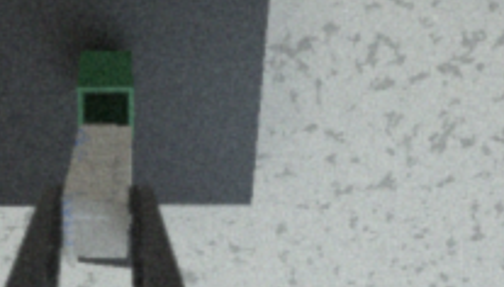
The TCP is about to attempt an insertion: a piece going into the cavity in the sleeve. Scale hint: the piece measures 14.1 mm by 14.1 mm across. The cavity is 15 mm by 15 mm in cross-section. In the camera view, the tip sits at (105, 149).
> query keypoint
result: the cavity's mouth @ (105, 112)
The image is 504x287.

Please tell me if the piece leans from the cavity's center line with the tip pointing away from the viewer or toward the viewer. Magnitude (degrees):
8 degrees away

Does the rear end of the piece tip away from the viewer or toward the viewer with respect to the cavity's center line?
toward

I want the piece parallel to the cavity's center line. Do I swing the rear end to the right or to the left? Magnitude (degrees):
3 degrees right

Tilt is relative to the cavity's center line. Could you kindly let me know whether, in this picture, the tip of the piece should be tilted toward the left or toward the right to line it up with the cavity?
The tip should be tilted toward the left.

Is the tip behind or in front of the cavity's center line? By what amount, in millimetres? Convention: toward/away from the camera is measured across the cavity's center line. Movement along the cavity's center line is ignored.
9.0 mm in front

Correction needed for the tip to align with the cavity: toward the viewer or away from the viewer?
away
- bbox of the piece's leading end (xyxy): [79, 124, 132, 174]
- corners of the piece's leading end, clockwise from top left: (79, 124), (132, 125), (131, 174), (80, 173)
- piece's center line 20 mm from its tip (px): (101, 179)
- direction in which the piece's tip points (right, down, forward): [0.04, -0.34, 0.94]
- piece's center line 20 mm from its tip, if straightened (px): (105, 188)
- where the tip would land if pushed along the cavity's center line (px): (106, 86)
